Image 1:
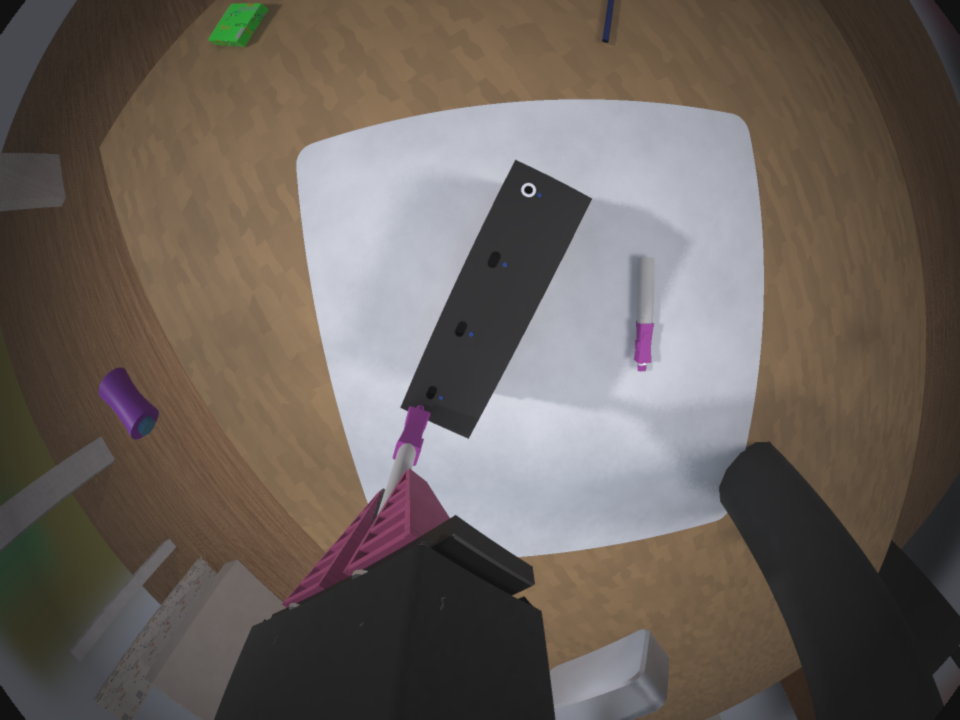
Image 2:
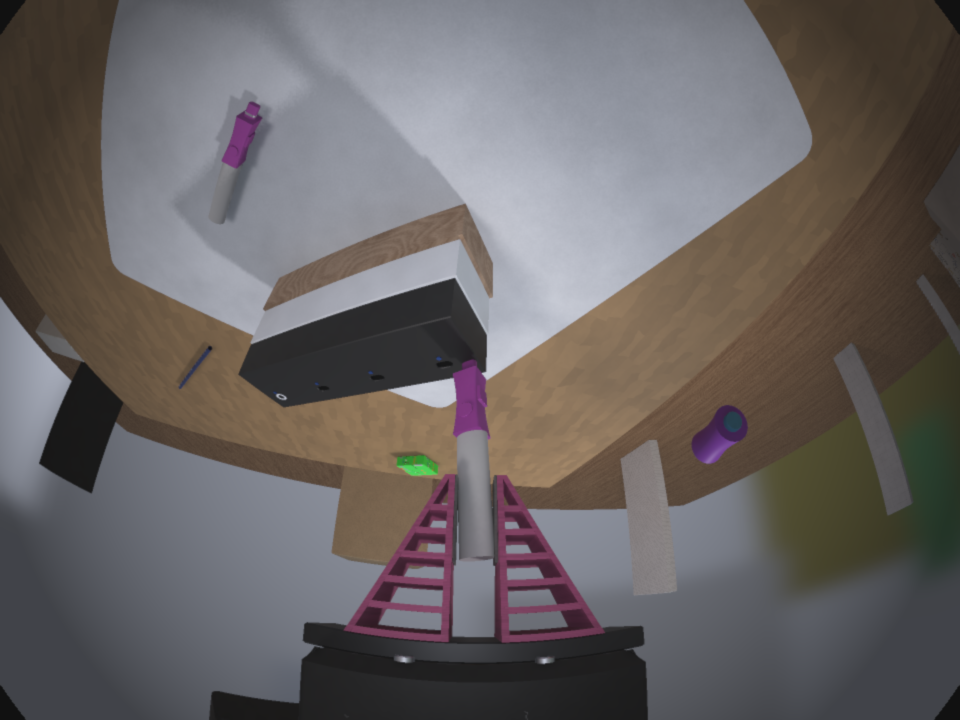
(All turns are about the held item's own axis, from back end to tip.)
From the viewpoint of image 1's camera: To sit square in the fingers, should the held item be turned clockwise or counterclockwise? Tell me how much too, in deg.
28 degrees clockwise
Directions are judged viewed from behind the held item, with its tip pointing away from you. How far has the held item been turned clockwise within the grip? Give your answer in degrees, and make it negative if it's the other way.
-28
